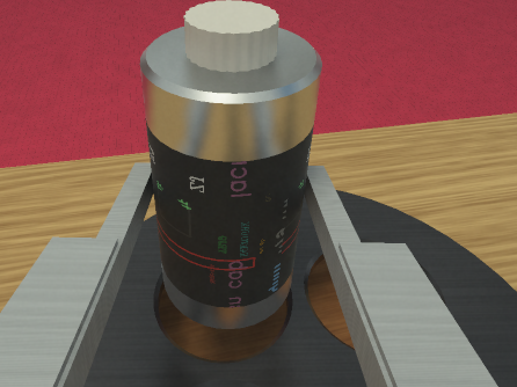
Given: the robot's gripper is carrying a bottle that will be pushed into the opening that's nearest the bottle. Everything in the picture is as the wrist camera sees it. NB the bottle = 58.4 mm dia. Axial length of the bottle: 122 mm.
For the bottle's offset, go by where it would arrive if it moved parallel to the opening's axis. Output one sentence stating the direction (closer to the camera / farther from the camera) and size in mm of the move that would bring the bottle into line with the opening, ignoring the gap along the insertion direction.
Move it 2 mm closer to the camera.

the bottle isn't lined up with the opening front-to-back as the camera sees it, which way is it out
back, away from the camera

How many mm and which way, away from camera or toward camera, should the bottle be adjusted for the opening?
2 mm toward the camera.

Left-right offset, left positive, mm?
-2 mm

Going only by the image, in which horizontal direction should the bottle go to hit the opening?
Leftward

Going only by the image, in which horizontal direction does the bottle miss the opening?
Rightward
